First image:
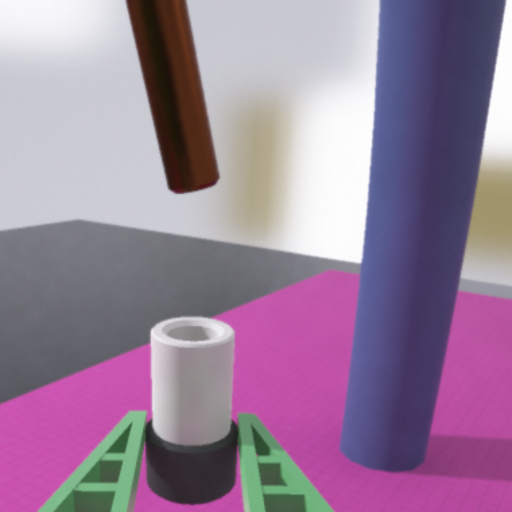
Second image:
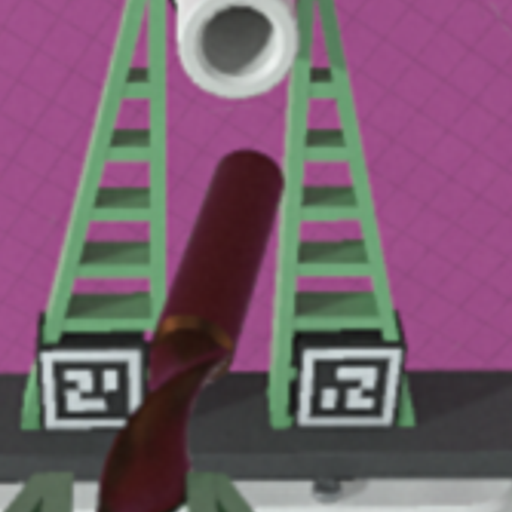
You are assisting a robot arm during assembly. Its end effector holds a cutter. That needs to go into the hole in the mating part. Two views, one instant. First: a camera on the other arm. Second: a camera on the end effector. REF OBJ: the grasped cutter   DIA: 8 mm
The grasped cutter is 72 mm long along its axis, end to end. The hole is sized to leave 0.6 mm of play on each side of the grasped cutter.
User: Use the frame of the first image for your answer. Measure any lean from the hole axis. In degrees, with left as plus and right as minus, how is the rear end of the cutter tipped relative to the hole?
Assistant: +13.1°
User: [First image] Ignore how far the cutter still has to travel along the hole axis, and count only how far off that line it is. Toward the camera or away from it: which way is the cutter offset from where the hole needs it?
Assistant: Toward
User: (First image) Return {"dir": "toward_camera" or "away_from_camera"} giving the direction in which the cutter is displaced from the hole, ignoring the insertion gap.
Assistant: {"dir": "toward_camera"}
